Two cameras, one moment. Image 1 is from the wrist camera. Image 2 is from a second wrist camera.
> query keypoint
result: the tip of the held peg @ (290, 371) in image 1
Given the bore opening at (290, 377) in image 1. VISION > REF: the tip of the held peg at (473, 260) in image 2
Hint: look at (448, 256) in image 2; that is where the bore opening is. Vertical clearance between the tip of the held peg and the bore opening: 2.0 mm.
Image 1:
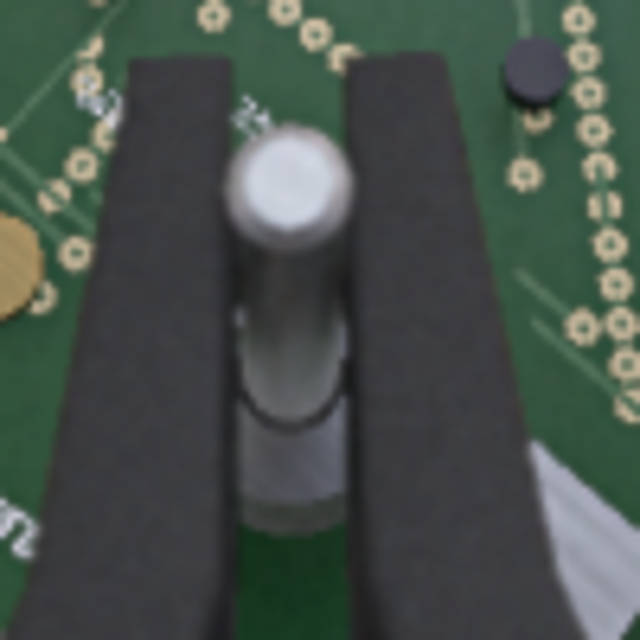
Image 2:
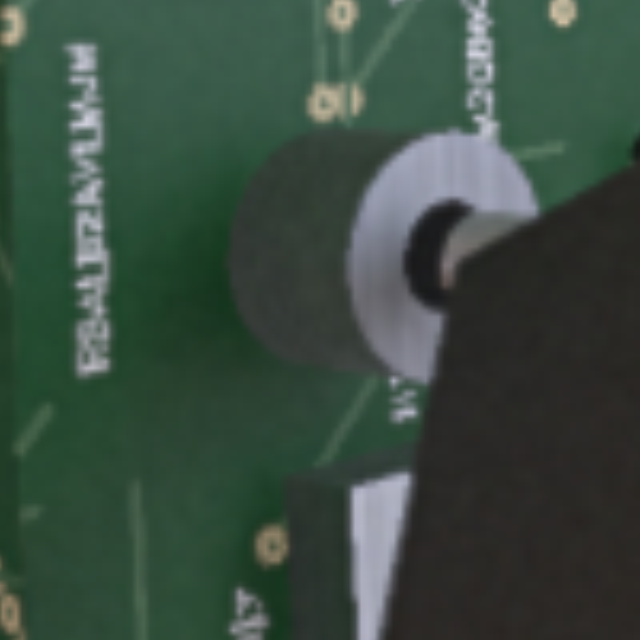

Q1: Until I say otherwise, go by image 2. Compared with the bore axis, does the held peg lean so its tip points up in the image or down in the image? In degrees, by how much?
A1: down, 0.1°
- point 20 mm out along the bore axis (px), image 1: (289, 283)
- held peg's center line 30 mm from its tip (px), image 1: (289, 212)
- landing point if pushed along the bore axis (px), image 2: (447, 258)
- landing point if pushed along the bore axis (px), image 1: (290, 380)
